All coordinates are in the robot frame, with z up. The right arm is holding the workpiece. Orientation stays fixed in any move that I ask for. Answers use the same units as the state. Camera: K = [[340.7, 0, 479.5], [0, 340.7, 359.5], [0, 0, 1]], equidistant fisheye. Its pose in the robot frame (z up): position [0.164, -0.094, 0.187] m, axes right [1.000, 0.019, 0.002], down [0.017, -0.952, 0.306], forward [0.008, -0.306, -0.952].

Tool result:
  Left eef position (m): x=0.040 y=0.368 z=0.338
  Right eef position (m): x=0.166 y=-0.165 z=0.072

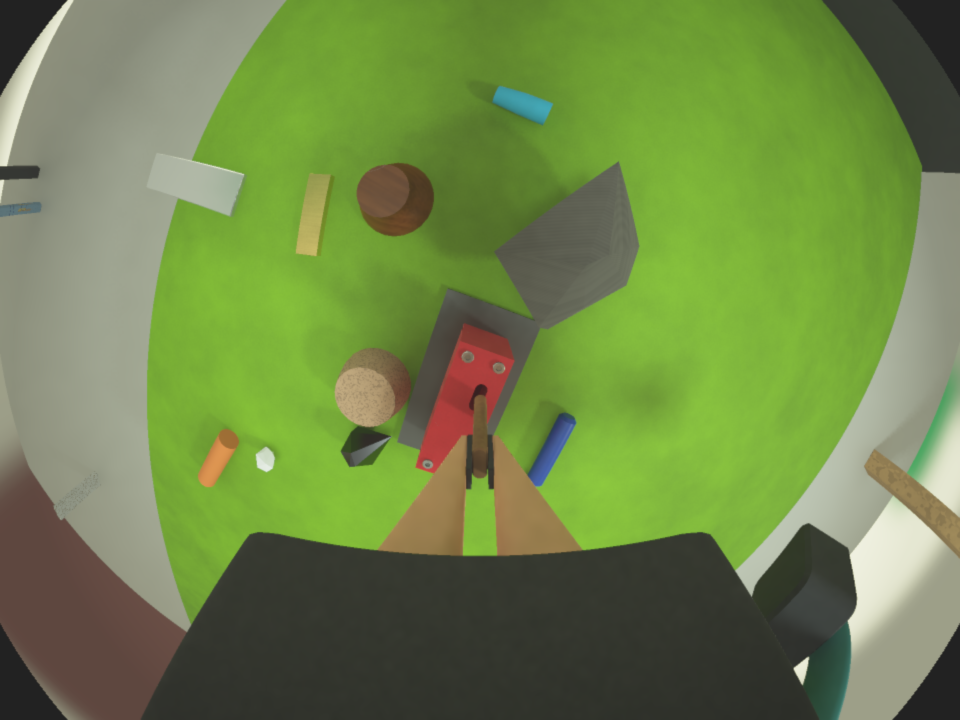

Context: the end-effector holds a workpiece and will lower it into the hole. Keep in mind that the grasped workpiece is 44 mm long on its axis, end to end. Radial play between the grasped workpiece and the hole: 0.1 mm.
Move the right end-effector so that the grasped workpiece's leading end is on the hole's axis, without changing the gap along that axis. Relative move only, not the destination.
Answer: x=-0.001 y=0.005 z=0.000
